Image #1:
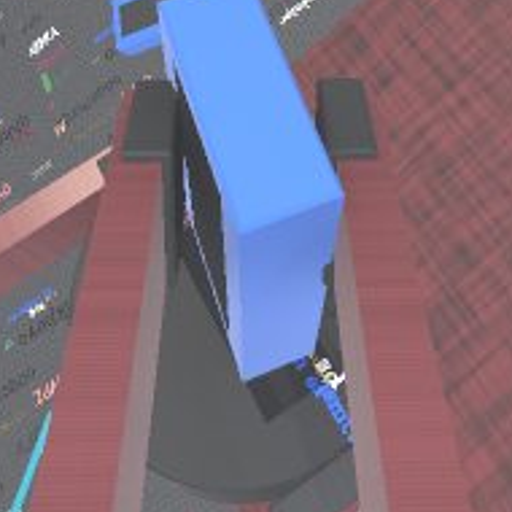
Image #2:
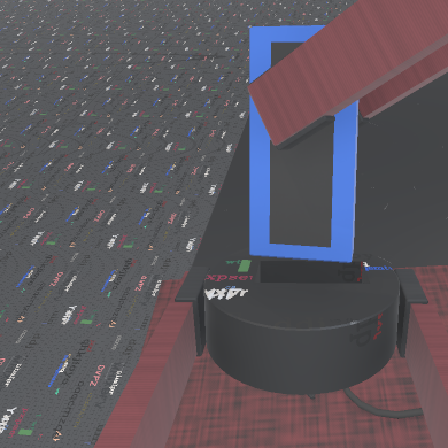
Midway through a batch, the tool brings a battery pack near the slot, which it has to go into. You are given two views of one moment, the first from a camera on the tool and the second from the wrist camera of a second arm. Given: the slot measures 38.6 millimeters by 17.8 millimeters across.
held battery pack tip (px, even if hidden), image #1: (246, 274)
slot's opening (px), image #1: (255, 299)
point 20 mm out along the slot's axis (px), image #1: (249, 269)
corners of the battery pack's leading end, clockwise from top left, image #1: (188, 205), (247, 184), (309, 351), (244, 378)
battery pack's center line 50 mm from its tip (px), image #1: (244, 169)
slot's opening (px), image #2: (311, 271)
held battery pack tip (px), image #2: (303, 253)
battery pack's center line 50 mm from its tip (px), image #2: (305, 109)
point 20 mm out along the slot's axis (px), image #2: (312, 217)
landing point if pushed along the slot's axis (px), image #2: (302, 271)
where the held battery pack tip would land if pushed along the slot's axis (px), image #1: (248, 284)
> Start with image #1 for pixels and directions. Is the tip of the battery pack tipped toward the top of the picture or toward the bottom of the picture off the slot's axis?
down
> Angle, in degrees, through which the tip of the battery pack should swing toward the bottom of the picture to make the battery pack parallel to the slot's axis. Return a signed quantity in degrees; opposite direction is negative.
-2
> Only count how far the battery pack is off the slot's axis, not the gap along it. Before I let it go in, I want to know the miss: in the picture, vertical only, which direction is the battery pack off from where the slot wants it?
Up
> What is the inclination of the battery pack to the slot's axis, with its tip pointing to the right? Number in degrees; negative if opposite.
-4
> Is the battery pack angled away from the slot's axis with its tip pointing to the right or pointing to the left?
left
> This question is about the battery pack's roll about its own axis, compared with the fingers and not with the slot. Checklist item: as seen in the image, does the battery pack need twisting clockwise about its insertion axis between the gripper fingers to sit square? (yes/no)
Yes
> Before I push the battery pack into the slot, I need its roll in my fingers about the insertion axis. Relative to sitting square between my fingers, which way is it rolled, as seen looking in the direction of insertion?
Counterclockwise
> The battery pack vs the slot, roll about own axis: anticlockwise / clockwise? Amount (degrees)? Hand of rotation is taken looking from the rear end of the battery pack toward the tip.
clockwise, 10°
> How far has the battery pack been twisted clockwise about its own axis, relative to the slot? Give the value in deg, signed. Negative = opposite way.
10
